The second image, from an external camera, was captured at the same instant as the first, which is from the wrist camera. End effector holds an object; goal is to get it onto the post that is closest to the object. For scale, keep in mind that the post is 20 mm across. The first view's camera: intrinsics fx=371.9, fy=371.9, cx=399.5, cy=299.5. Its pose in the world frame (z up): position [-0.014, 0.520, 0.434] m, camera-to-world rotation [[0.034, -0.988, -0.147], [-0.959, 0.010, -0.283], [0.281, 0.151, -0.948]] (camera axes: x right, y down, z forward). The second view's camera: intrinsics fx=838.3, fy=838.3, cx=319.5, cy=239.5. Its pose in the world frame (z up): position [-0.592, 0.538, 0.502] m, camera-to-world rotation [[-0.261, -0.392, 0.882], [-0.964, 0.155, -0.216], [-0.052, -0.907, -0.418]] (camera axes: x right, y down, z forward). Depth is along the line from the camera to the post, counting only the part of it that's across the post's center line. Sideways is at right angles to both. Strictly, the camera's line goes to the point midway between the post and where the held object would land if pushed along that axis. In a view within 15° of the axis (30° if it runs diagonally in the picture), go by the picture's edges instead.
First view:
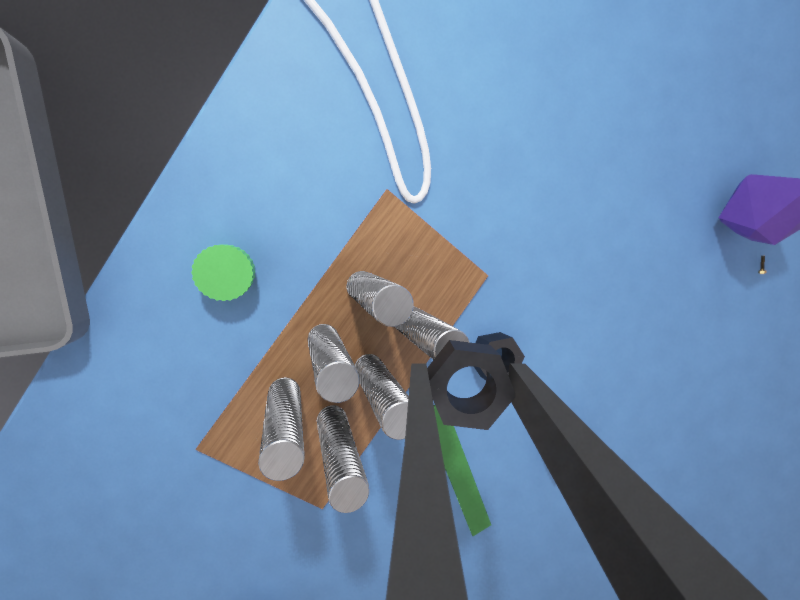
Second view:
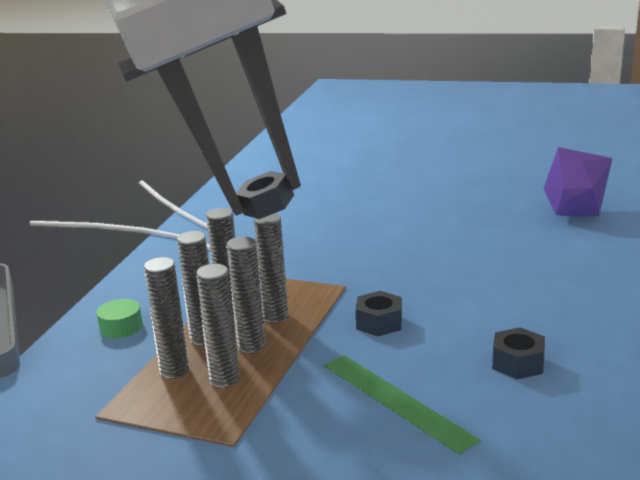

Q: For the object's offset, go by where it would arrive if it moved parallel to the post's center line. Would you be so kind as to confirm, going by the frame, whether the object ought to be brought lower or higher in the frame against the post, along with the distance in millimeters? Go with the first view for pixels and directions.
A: Higher, 7 mm
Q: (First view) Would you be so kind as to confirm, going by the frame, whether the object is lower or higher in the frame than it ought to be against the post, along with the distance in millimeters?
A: Lower, 7 mm
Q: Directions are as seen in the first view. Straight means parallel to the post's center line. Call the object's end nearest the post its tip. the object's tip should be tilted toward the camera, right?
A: yes
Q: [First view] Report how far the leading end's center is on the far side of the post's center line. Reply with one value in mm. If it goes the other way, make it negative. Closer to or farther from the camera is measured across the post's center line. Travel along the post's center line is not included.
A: 6
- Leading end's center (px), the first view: [464, 376]
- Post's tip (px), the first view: [452, 349]
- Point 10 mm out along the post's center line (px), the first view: [461, 355]
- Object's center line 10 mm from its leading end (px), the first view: [468, 384]
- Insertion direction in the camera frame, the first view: [-0.28, -0.15, 0.95]
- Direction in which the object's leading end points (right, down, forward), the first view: [0.00, -0.12, 0.99]
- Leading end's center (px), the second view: [269, 205]
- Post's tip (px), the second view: [267, 217]
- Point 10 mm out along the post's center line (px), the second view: [265, 204]
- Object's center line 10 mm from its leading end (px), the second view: [264, 192]
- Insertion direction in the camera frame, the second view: [0.05, 0.91, 0.42]
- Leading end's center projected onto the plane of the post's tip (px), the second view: [270, 222]
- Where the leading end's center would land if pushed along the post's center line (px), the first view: [453, 367]
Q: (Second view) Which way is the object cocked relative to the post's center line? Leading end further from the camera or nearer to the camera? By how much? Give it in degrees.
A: 2° further
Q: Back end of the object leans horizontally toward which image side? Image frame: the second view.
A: Left
